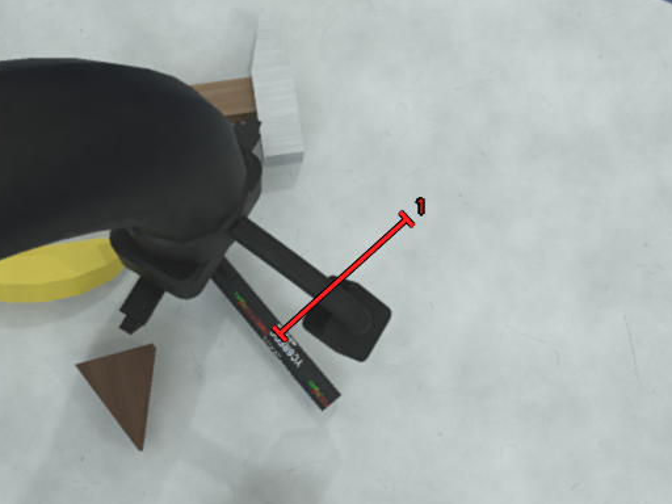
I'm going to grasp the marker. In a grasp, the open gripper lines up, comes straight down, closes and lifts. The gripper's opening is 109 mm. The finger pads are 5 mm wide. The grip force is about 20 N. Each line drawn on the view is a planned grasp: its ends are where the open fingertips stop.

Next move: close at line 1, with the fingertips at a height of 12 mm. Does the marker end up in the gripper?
No.
